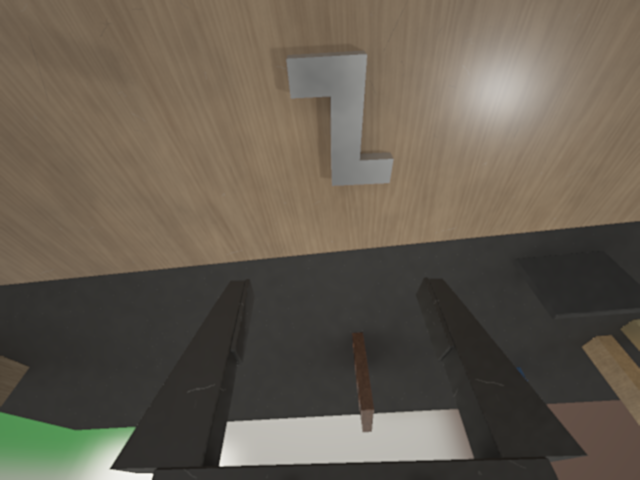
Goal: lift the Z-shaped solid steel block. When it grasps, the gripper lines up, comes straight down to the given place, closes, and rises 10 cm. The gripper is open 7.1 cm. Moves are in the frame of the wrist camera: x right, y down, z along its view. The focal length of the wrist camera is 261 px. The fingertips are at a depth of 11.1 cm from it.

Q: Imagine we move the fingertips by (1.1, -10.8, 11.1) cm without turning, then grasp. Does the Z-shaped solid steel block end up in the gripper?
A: Yes
